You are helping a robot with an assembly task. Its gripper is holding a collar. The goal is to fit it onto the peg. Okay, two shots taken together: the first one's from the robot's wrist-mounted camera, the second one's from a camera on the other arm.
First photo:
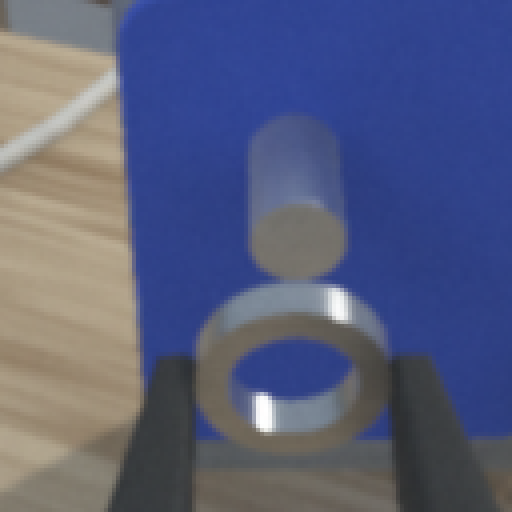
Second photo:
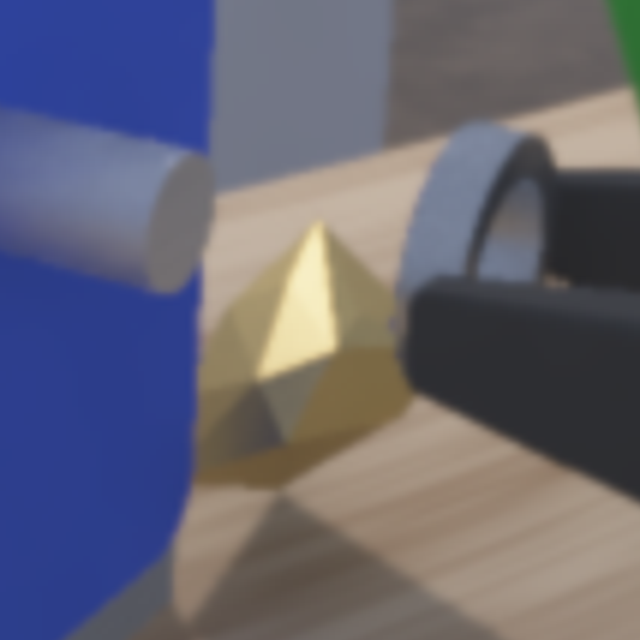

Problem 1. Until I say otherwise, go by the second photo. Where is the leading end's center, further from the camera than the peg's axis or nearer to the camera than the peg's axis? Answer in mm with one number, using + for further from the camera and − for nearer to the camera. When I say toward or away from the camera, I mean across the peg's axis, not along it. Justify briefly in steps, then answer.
The second photo: leading end at (448, 255), peg at (181, 223)
The first photo: leading end at (291, 355), peg at (298, 243)
Let g be the gap along the axis, d the offset away from the second photo's camera, and s the offset downward in the second photo
s ≈ -2.9 mm
In the second photo it looks 24.0 mm out along the axis: 0.9 g + 0.44 d = 24.0
In the first photo it looks -1.6 mm across the axis (right is positive): 0.87 d - 0.49 s = -1.6
Solving: g = 28.4 mm, d = -3.5 mm
Answer: -3.5
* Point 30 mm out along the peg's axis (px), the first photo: (306, 387)
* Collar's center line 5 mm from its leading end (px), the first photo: (293, 382)
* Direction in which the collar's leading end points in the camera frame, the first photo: [0.01, -0.73, 0.68]
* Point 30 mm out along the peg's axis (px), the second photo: (469, 294)
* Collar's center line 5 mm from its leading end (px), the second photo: (500, 267)
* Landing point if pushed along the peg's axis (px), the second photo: (173, 189)
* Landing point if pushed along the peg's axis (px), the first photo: (285, 220)
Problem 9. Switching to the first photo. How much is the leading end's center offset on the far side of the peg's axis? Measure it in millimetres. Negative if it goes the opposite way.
-4.3
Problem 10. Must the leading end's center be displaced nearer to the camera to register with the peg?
No
